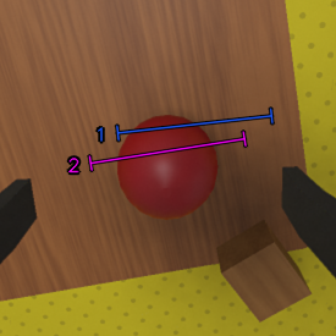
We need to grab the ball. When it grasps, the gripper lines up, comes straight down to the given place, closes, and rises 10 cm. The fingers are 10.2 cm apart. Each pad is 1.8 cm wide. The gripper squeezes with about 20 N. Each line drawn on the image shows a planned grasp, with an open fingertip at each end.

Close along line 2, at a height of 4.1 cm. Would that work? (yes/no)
yes
